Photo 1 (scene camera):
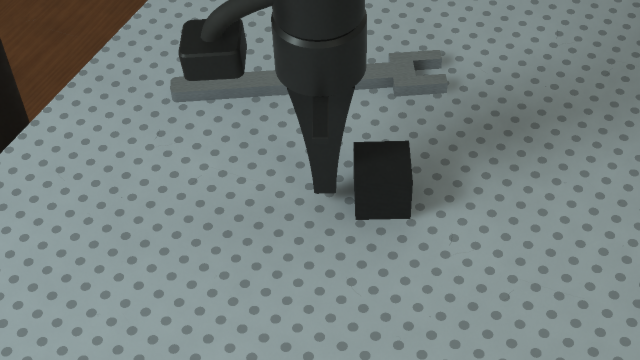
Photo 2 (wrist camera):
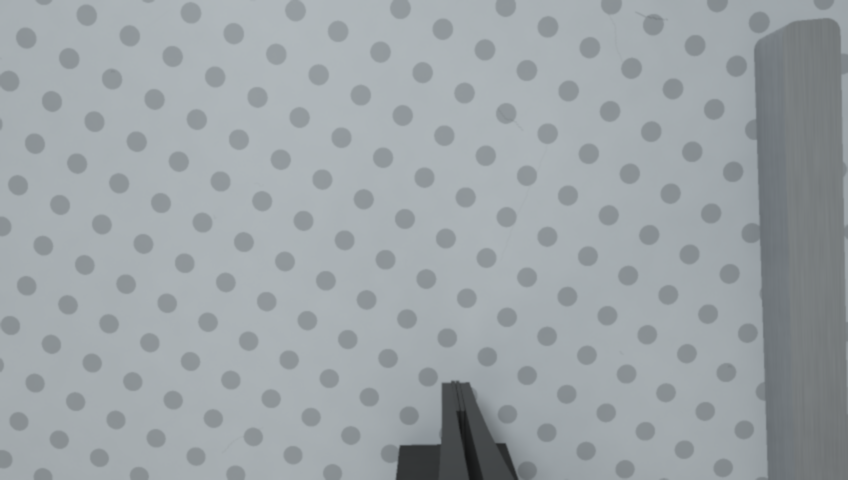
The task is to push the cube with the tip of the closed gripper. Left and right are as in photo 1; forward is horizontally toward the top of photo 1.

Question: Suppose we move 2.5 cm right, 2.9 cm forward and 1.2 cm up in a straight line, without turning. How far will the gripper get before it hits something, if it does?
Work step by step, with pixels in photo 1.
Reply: Path of the gripper's tip: [325, 189] to [356, 150]
Height above the table: 1.2 cm to 2.4 cm
After 2.2 cm, a finger hits the cube at [353, 142].
Answer: About 2.2 cm
